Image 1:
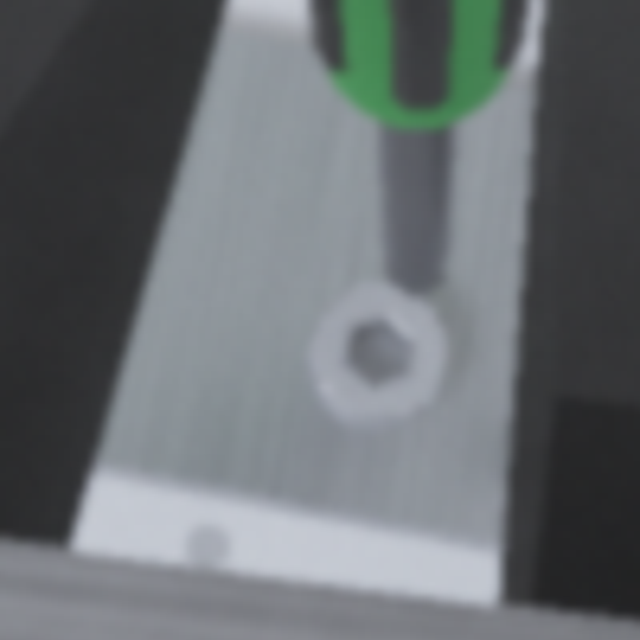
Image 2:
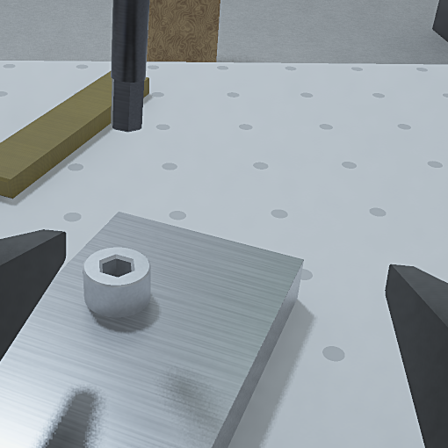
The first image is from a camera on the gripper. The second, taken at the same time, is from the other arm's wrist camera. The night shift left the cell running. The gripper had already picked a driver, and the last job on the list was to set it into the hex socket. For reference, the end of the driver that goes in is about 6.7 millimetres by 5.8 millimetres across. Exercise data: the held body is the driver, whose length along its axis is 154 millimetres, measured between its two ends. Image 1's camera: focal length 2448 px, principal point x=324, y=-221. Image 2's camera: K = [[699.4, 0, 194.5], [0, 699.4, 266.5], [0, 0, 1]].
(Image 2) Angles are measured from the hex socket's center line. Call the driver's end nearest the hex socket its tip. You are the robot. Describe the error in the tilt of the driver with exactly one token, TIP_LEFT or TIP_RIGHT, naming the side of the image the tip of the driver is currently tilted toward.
TIP_LEFT
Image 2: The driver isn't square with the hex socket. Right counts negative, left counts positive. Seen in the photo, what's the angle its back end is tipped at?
-3°
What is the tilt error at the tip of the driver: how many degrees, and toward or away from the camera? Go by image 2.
5° toward the camera
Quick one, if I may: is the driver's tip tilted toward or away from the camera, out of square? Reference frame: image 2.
Toward
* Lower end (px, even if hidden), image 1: x=416, y=267
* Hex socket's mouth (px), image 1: x=380, y=350
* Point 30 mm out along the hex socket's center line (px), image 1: x=405, y=303
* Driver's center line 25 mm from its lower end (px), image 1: x=416, y=209
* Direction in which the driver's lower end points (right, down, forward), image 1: [0.03, 0.40, 0.92]
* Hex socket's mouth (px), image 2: x=116, y=265
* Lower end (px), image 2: x=126, y=127
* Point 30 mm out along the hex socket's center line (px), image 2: x=114, y=146
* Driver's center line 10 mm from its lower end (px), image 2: x=128, y=77
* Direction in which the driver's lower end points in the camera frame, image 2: [-0.09, 0.86, 0.51]
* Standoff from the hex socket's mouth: 35 mm
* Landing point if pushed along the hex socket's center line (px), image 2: x=127, y=268
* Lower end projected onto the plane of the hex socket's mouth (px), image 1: x=385, y=326
